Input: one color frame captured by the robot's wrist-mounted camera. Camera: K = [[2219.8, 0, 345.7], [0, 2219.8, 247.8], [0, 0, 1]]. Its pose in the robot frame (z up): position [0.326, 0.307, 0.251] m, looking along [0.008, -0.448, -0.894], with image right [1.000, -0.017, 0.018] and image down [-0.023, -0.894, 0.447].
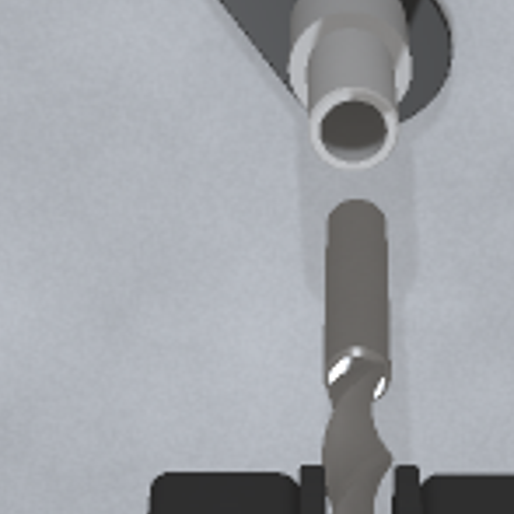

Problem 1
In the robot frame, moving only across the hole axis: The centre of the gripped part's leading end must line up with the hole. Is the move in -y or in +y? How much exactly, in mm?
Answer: +y, 3.0 mm

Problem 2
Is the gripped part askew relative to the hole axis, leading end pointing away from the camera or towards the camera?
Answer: towards

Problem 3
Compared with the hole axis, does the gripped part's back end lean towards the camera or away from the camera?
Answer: away

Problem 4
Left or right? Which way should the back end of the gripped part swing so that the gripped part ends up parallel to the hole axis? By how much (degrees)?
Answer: right, 1°

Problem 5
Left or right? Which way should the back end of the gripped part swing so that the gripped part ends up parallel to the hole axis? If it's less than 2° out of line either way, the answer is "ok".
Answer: ok

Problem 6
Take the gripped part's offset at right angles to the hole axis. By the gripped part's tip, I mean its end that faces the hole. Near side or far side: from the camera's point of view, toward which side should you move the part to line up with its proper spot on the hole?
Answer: Near side

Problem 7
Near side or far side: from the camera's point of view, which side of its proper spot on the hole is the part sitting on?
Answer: Far side

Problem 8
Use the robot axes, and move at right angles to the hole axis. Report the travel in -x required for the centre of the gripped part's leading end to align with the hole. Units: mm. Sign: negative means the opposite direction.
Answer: -0.1

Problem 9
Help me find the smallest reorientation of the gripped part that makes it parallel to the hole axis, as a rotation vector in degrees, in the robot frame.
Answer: [-2, 1, 0]

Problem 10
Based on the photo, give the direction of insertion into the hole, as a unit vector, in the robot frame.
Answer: [0.00, 0.00, -1.00]

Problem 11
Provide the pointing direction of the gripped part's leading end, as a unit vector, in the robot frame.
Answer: [0.02, 0.03, -1.00]
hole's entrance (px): x=353, y=131
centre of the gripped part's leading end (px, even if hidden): x=356, y=223
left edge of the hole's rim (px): x=319, y=133
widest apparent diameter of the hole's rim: 68 px
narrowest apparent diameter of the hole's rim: 62 px
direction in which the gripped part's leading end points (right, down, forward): [0.00, -0.48, 0.88]

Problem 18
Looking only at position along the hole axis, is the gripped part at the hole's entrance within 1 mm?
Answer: no
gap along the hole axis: 16.4 mm
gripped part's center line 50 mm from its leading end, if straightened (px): x=370, y=492
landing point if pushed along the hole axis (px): x=353, y=156
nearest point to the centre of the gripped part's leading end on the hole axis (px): x=356, y=196
